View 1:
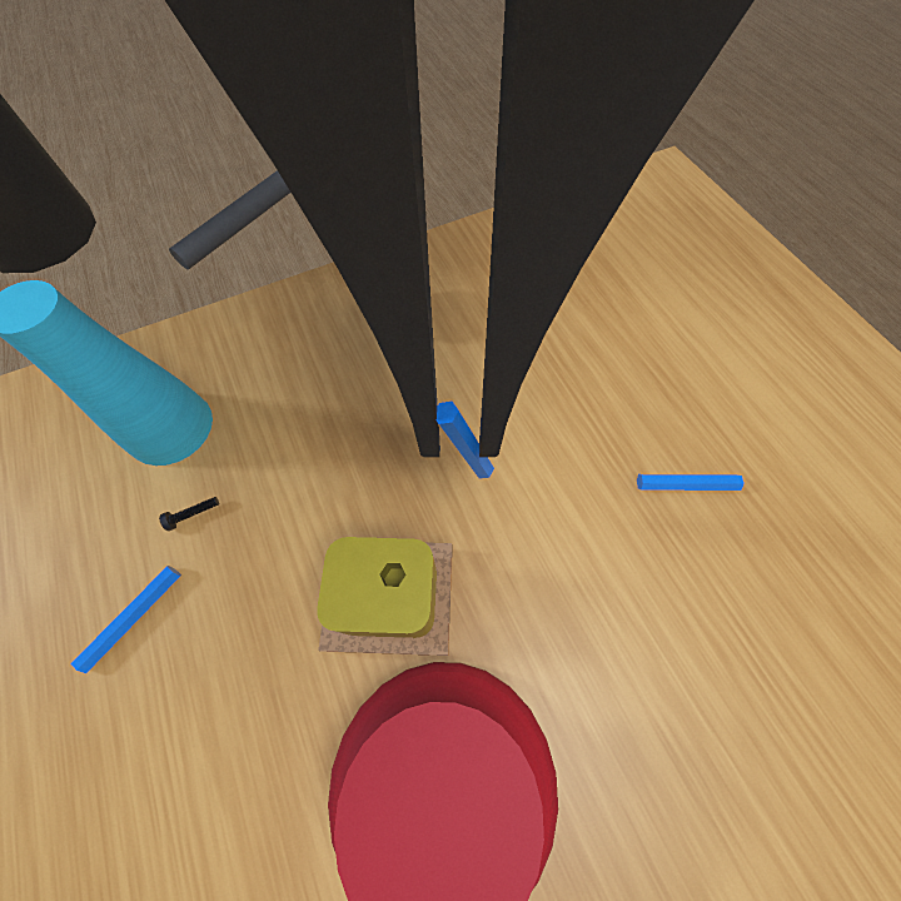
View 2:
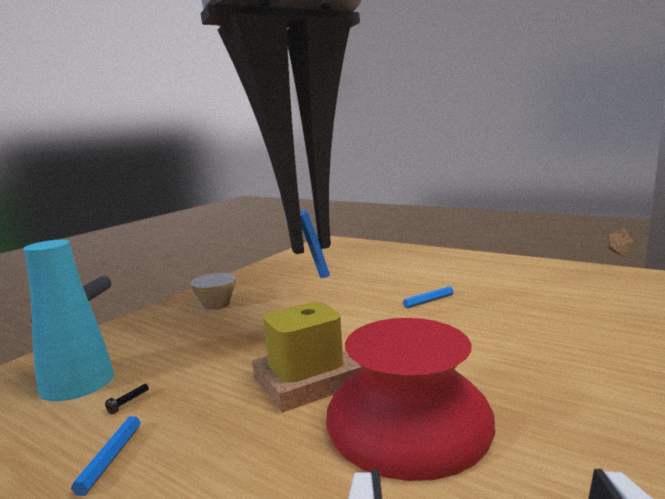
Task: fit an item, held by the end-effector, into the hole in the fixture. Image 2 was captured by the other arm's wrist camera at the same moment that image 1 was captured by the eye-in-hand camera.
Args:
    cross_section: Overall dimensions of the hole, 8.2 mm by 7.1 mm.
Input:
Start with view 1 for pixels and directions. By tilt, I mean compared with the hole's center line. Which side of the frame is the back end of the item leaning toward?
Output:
Left
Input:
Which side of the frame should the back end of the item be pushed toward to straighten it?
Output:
Right
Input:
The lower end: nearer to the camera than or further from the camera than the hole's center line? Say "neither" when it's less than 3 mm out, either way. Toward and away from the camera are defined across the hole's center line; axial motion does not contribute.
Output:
further
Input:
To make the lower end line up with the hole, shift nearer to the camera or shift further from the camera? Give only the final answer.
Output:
nearer
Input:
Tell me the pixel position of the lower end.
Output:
(484,469)
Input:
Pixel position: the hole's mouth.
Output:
(392,574)
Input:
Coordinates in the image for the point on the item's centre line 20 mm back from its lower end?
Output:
(467,445)
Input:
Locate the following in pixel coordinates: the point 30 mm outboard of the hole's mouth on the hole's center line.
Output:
(377,554)
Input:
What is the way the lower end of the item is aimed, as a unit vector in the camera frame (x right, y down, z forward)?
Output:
[0.28, 0.40, 0.87]
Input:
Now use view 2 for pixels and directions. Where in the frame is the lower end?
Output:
(325,275)
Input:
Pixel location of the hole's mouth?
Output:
(308,311)
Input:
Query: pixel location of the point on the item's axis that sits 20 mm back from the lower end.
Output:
(314,245)
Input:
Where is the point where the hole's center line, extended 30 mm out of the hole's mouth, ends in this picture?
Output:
(303,255)
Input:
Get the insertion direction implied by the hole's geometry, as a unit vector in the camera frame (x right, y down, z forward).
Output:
[0.06, 0.96, 0.27]
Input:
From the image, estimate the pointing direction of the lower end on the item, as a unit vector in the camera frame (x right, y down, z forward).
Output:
[0.30, 0.87, 0.40]
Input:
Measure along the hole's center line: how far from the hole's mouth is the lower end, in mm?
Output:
4.6 mm
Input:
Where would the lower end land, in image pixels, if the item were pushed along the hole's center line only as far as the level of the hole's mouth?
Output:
(325,282)
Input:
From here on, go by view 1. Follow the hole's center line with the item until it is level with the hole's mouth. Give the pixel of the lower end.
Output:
(483,474)
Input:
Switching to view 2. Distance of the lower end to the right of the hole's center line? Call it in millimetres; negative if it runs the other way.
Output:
10.7
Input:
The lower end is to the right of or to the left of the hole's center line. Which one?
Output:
right
